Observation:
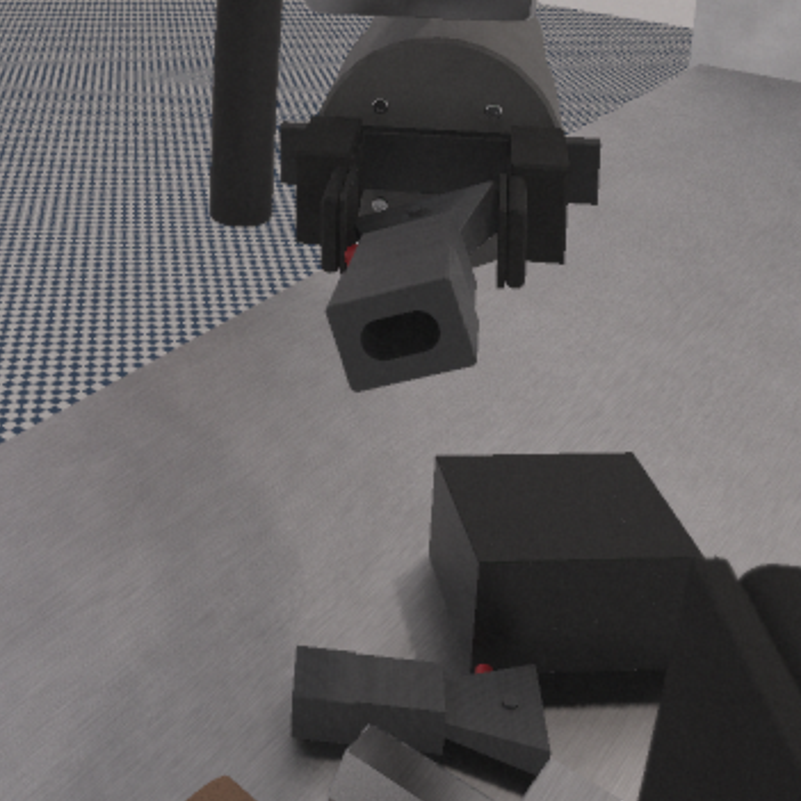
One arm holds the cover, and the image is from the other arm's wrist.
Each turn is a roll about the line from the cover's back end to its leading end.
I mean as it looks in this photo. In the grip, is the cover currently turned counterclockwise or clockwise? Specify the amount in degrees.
19° counterclockwise
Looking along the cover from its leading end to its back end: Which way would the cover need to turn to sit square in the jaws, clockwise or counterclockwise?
clockwise
